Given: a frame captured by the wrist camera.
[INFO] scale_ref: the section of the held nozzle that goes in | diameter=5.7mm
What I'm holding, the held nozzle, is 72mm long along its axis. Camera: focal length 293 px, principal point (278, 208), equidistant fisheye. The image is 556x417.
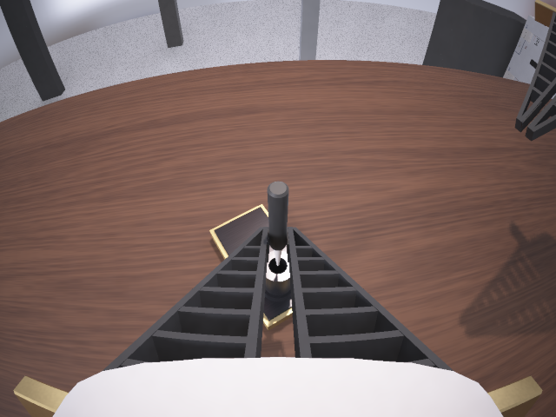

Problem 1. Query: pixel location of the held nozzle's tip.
(277, 265)

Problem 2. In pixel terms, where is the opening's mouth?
(277, 265)

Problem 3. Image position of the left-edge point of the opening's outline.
(268, 265)

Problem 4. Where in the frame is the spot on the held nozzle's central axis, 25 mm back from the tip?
(277, 245)

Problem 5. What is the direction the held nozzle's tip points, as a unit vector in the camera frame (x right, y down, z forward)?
[0.00, 0.58, 0.81]

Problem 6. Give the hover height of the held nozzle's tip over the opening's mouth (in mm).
7.1

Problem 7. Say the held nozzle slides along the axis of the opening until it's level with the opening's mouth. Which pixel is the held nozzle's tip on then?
(277, 269)

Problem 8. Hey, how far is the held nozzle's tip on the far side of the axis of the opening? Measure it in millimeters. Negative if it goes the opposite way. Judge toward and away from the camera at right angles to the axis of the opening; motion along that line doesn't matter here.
-2.8

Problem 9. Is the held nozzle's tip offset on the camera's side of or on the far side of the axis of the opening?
camera's side
